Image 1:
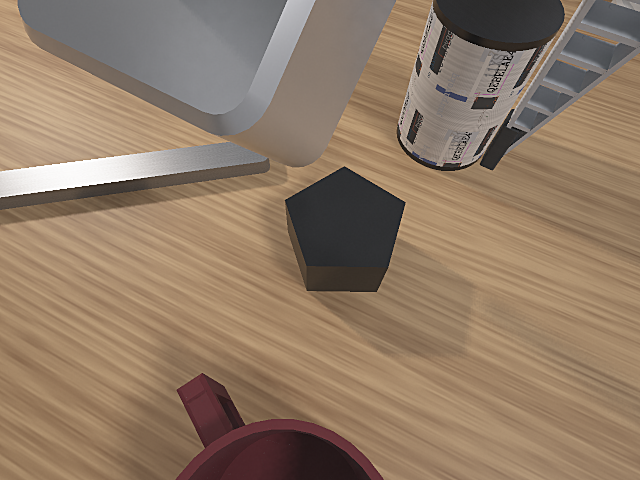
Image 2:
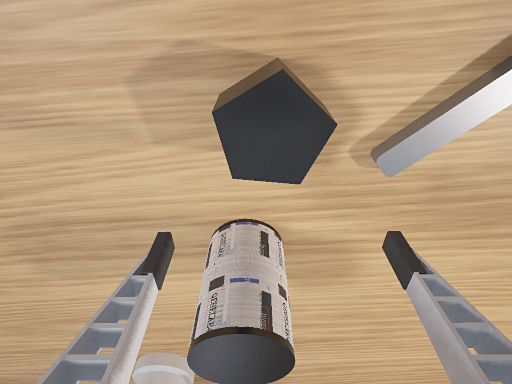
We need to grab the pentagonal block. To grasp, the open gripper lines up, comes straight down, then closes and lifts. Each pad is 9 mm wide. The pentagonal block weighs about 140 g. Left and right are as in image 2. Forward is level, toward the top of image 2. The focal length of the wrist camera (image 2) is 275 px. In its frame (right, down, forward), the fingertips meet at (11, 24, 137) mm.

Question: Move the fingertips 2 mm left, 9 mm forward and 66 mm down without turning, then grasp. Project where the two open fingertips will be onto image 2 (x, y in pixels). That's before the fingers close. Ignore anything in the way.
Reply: (192, 162) and (346, 161)

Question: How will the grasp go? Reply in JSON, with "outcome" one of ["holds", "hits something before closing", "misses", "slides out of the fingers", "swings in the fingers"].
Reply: {"outcome": "holds"}

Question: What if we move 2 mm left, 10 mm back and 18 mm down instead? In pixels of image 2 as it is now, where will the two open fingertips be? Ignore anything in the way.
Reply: (180, 230) and (363, 230)

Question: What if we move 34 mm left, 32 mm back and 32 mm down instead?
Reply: (141, 242) and (300, 241)
